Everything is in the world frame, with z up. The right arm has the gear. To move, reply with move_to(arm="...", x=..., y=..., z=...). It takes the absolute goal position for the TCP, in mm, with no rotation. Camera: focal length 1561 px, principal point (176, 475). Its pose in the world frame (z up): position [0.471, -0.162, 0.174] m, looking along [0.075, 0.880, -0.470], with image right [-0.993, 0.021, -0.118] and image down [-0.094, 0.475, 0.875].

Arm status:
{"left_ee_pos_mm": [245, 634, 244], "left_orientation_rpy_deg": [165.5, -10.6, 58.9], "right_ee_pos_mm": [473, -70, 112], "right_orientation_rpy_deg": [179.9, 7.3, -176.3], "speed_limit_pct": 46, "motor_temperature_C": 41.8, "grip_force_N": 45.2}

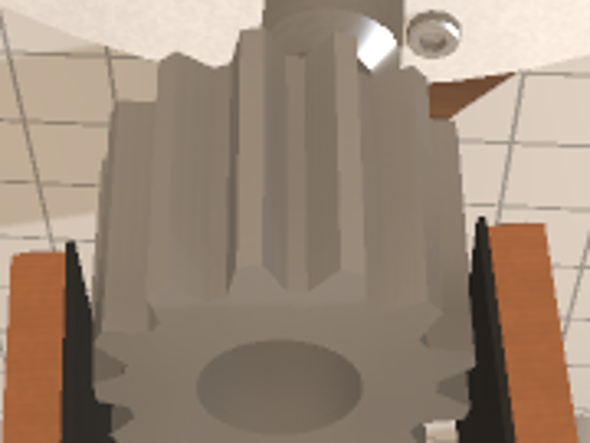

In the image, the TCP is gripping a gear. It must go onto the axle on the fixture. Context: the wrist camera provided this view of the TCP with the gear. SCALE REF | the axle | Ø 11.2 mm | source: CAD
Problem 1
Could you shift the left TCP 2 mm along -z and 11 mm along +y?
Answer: move_to(arm="left", x=245, y=645, z=242)

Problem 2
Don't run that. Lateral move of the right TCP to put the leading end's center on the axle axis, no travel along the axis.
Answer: move_to(arm="right", x=470, y=-71, z=112)
